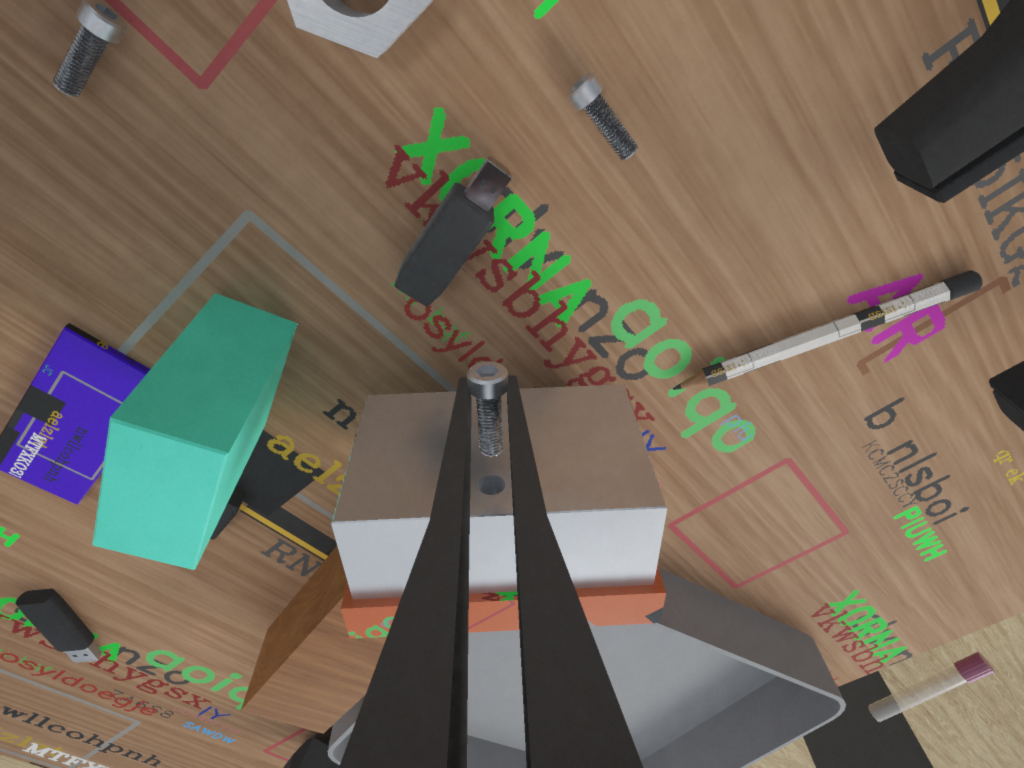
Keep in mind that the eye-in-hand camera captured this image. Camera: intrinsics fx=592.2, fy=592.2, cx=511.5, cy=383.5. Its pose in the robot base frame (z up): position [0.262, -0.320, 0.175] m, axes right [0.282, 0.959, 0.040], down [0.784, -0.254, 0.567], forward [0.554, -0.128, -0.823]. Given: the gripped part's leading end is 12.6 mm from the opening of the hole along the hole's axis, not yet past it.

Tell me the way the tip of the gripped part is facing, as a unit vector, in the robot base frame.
[0.97, -0.26, 0.00]
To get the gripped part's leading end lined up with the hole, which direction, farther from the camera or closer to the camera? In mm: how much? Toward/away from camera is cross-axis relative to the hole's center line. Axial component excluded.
0 mm
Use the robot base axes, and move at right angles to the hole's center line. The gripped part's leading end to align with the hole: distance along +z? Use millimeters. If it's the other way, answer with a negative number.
0
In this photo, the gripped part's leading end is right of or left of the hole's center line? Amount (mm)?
1 mm right
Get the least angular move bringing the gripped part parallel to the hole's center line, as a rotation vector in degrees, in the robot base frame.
[0, 0, 0]
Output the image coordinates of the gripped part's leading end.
[491, 449]
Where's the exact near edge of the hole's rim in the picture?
[492, 494]
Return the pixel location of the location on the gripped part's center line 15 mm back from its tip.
[488, 400]
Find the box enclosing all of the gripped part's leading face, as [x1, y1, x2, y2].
[480, 441, 503, 456]
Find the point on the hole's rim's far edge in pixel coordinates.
[491, 475]
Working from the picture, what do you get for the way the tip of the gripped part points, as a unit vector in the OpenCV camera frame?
[0.02, 0.82, 0.57]
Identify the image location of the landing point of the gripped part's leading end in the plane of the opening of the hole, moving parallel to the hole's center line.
[493, 485]
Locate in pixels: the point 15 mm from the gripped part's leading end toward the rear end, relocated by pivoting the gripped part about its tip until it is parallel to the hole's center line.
[488, 400]
